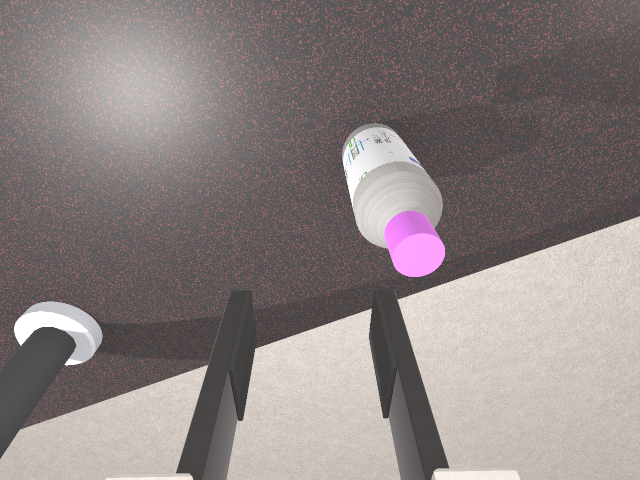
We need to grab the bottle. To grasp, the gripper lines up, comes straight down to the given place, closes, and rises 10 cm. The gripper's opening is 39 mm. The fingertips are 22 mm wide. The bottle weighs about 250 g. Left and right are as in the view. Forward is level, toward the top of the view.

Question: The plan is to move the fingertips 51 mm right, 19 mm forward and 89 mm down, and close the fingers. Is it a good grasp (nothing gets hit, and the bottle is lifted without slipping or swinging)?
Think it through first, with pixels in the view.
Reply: Open fingertips: [372, 167] and [446, 167]
Their height above the table: 150 mm
Way in: clear.
Between the pads: nothing. They close 17 mm to the side of it.
Answer: No

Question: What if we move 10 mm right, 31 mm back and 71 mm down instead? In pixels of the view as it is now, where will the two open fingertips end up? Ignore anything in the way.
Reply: [296, 265] and [367, 265]

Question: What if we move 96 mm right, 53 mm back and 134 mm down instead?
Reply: [417, 238] and [470, 238]

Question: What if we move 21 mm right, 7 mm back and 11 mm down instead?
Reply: [318, 308] and [423, 307]

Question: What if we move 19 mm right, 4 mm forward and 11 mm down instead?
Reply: [311, 284] and [420, 283]

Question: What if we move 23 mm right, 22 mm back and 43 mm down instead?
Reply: [319, 285] and [403, 284]

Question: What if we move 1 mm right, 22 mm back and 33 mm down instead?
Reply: [271, 299] and [358, 298]

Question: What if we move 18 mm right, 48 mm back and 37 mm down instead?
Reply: [309, 335] and [388, 334]
